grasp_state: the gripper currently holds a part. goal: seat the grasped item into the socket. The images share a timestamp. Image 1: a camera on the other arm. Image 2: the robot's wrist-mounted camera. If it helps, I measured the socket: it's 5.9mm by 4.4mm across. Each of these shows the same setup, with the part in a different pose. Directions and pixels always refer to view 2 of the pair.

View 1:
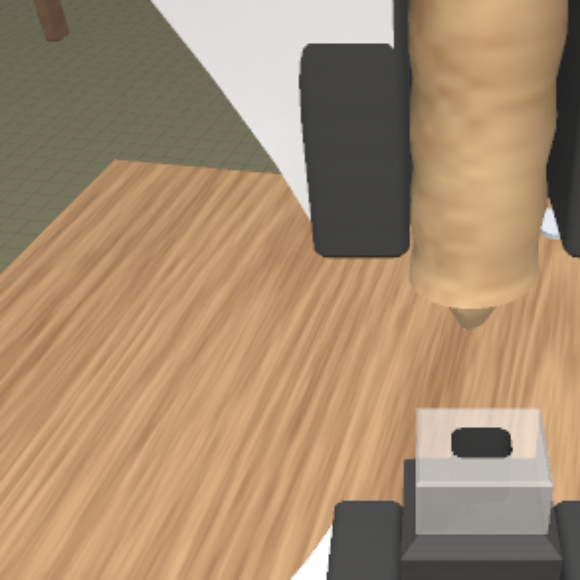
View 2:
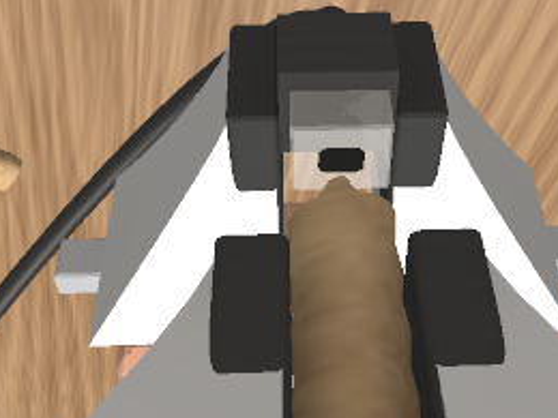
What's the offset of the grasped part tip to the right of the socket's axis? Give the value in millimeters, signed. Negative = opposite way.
-1
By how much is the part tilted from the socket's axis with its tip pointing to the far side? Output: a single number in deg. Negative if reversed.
-4
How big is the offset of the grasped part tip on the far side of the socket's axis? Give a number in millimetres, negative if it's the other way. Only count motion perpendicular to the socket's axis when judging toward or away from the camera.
-6
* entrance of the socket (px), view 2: [341, 160]

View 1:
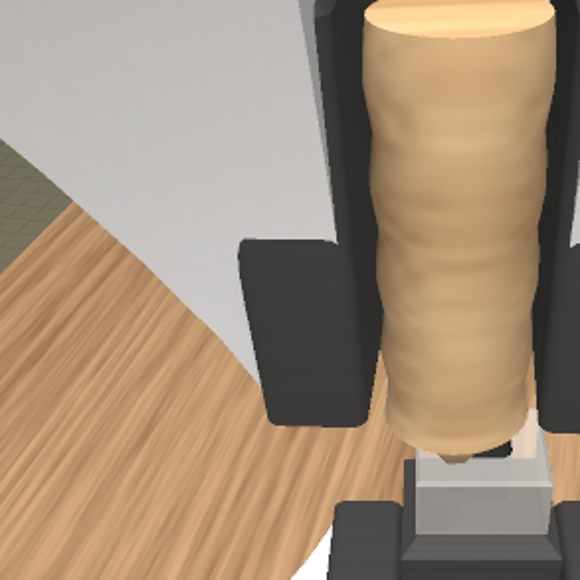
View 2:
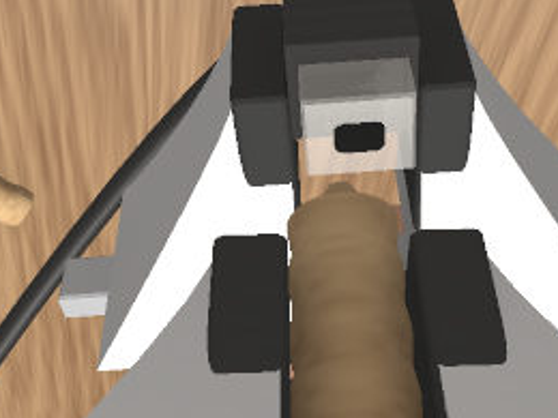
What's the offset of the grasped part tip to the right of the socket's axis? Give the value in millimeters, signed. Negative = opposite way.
-3
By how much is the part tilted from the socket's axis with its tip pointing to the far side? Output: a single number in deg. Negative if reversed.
-3
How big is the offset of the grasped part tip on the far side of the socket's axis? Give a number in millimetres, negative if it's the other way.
5
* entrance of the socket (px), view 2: [359, 137]

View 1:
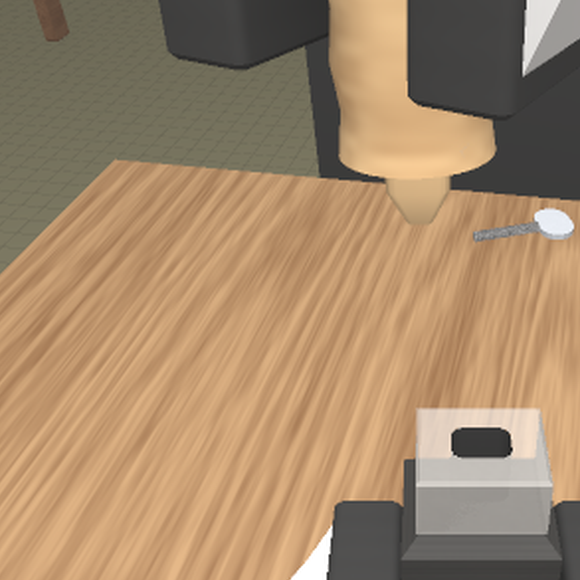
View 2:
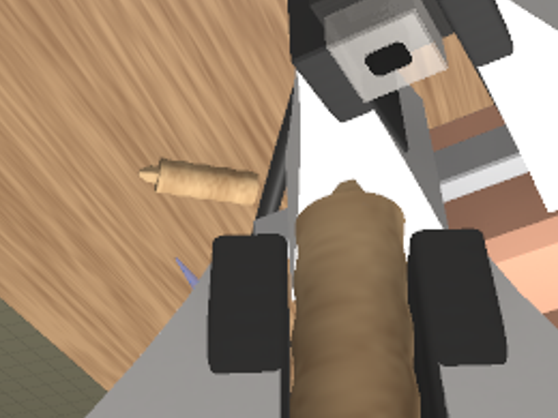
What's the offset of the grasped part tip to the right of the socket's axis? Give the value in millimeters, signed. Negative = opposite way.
-6
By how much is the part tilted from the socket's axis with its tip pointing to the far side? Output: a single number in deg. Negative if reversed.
-1
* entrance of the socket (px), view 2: [388, 59]

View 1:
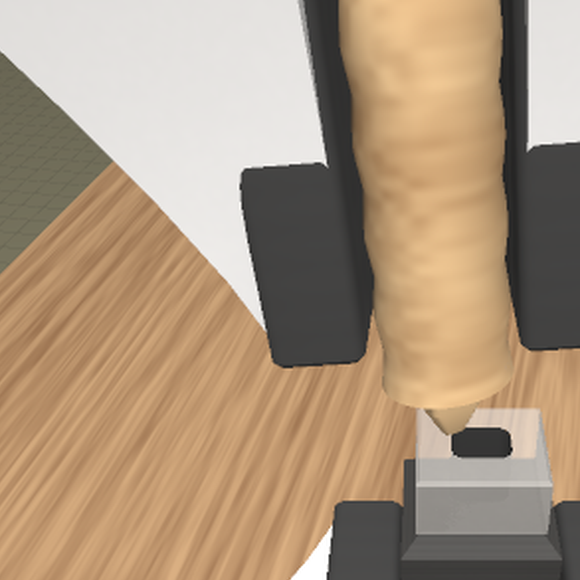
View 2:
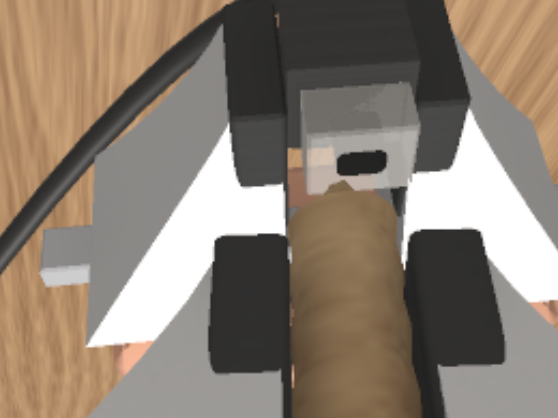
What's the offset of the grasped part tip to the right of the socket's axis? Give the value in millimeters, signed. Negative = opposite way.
-3
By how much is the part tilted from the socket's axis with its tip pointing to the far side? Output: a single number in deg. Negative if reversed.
8
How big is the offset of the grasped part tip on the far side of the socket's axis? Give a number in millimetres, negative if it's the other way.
0
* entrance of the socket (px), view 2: [361, 163]
